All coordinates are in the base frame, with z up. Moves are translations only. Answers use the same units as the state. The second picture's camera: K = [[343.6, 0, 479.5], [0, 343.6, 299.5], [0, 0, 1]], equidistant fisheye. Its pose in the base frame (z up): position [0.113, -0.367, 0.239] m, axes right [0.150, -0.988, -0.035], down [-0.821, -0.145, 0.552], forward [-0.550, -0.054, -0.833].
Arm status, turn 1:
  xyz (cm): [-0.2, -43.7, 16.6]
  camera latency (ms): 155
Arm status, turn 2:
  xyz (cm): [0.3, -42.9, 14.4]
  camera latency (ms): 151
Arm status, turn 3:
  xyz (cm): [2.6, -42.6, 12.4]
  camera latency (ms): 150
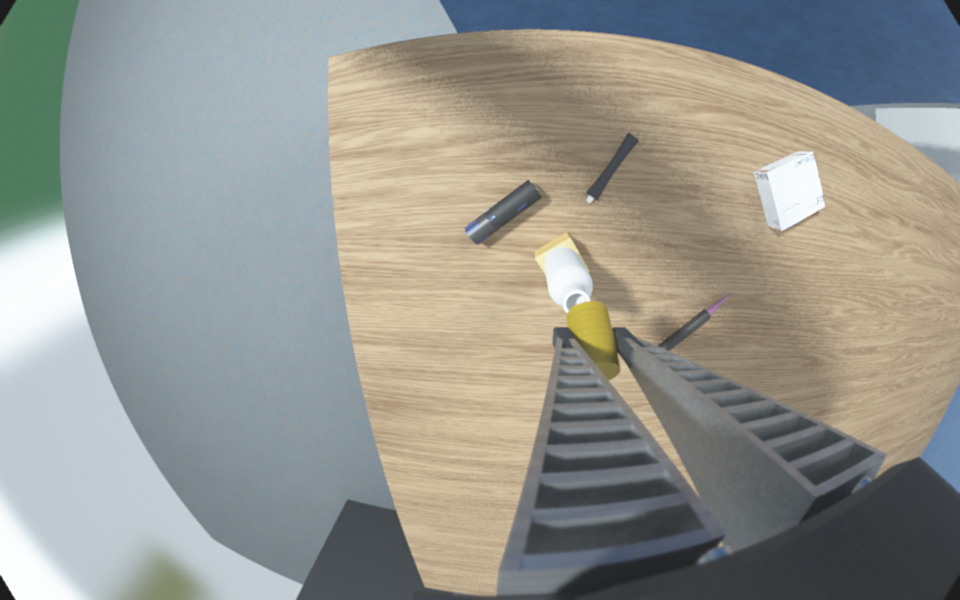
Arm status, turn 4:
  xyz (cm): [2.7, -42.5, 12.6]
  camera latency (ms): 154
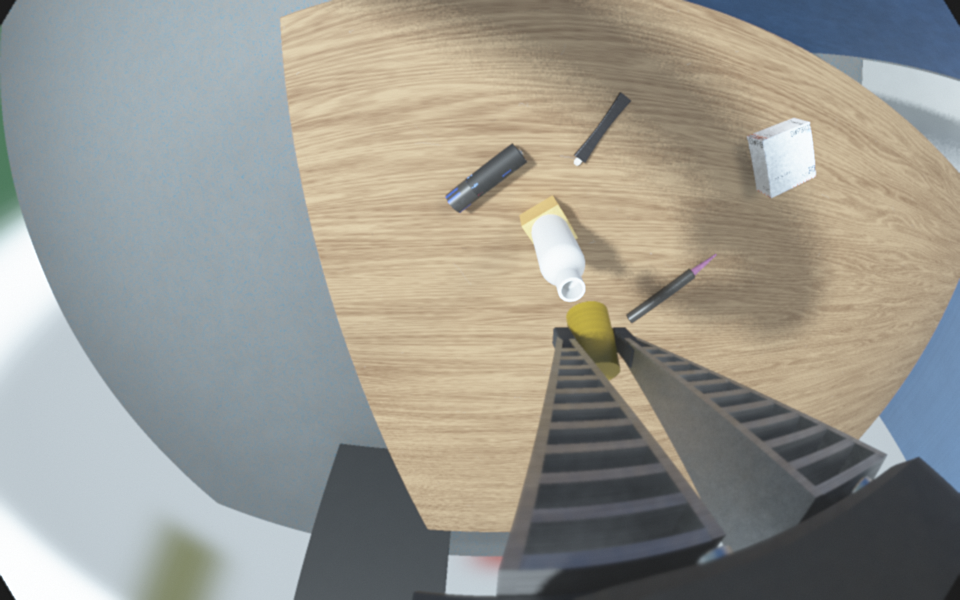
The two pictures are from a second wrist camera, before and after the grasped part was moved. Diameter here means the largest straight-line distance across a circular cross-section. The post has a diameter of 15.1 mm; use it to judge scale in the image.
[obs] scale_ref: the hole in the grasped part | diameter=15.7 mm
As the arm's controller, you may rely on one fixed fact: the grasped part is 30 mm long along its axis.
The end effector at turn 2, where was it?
[0.3, -42.9, 14.4]
